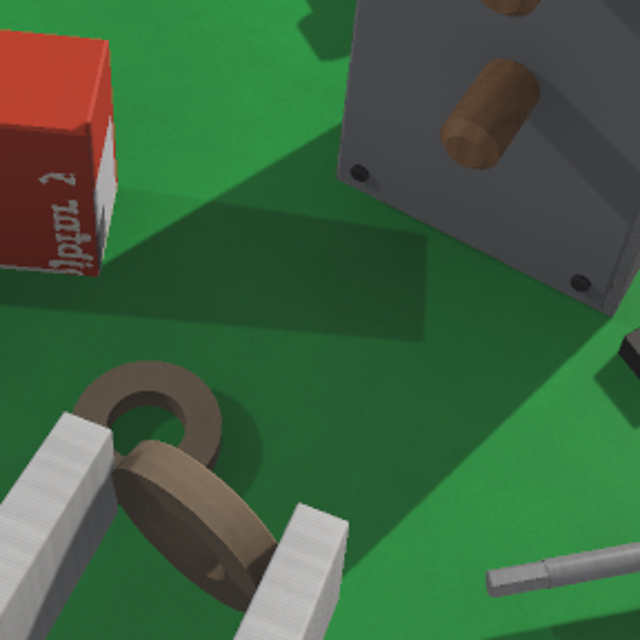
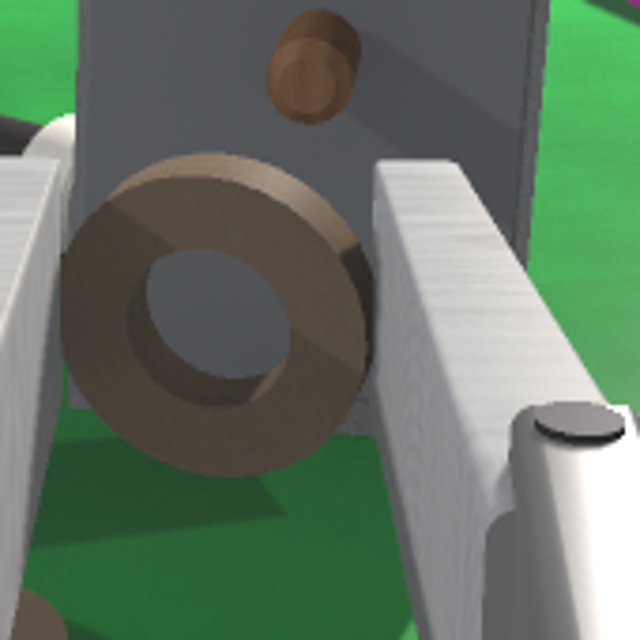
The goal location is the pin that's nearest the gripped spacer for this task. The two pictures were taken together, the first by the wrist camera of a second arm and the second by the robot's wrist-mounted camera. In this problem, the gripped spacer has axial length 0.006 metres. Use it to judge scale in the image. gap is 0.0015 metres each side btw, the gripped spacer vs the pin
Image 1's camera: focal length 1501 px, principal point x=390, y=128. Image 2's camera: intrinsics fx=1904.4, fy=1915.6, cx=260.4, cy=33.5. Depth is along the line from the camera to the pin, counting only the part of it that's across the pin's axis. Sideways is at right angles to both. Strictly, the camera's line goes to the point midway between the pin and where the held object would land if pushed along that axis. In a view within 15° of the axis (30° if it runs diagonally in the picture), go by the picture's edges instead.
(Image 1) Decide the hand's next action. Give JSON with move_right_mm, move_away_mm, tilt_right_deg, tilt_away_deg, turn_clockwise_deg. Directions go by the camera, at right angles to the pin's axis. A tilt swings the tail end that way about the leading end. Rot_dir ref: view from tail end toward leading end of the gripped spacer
{"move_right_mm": 0.3, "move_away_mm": 1.4, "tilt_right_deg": 7, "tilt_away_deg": -5, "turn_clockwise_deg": 0}
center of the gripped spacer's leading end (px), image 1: x=212, y=511
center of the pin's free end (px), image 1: x=464, y=152
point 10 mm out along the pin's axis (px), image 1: x=436, y=192
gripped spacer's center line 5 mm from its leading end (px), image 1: x=187, y=539
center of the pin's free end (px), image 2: x=307, y=85
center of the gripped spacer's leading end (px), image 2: x=225, y=301
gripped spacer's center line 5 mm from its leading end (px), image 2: x=208, y=326
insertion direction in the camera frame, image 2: [0.12, -0.23, 0.97]
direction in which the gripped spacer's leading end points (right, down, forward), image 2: [0.26, -0.28, 0.92]
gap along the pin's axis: 75.7 mm
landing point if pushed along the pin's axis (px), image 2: x=308, y=74
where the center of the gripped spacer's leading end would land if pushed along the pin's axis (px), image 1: x=465, y=147
